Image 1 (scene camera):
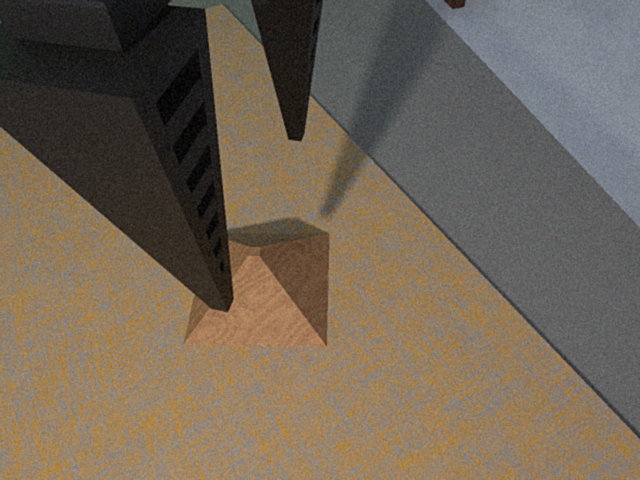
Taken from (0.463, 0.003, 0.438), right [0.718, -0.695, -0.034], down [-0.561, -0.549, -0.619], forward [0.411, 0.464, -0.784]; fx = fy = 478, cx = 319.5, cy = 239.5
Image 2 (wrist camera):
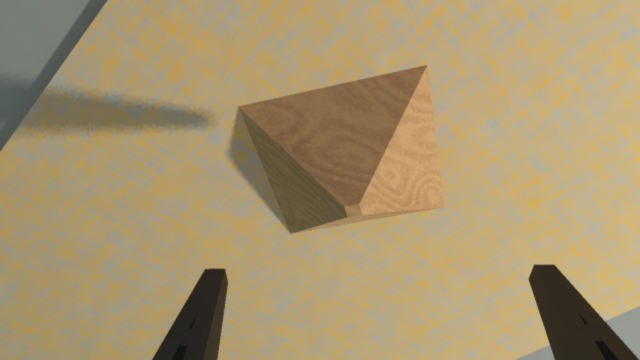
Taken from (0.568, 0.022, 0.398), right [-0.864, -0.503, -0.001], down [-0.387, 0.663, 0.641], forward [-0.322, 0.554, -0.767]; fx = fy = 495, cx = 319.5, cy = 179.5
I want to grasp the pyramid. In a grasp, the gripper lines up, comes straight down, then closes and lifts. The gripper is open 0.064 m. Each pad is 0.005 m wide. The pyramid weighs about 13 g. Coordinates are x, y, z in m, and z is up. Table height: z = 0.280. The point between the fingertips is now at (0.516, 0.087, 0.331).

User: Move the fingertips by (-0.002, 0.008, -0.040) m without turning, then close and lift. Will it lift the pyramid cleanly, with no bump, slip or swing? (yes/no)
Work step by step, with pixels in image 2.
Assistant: Open fingertips: (242, 181) and (469, 178)
Their height above the table: 0.011 m
Way in: clear.
The fingers overlap it by 0.011 m from their tips.
They meet a corner or a slope.
That's too steep for friction to hold.
Answer: no
